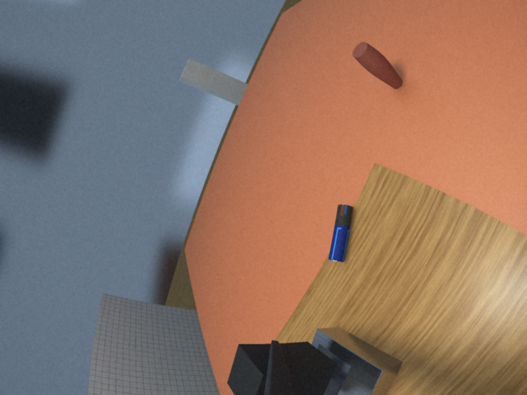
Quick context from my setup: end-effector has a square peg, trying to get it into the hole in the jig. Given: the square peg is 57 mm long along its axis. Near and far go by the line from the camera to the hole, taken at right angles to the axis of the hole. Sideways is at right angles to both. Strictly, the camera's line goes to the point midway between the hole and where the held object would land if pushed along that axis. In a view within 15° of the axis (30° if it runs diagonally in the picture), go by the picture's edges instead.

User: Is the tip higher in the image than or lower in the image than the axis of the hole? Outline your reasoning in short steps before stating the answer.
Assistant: Tip at (314, 370), hole at (326, 373)
Gap along the axis ≈ 12.8 mm
Pushed straight in, it lands at (326, 368)
Its miss has a component of 4.9 px toward the top of the picture
Scale that way ≈ 1.22 px/mm
Offset = 4.9 / 1.22 = 4.0 mm
So: Higher
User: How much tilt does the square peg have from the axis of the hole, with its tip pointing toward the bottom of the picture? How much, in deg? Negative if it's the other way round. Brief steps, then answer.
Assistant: Tip at (314, 370)
50 mm back along its center line: (253, 379)
If it were straight, that would be at (253, 379)
The difference has a component of 0.1 px toward the top of the picture
At about 1.5 px/mm, that's 0.1 / 1.5 = 0.1 mm
Its tail end leans asin(0.1 / 50) = 0° that way
So: 0
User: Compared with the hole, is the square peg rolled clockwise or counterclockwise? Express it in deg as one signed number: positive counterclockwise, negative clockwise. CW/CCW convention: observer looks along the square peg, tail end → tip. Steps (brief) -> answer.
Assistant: Across its tip, its midline runs from (306, 388) to (321, 352)
Matched to the hole, that would run from (306, 388) to (321, 352)
So it's rolled about 0°
So: 0
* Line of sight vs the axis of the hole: 46°
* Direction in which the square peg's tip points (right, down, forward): [0.85, 0.27, 0.45]
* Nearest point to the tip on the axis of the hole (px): (313, 376)
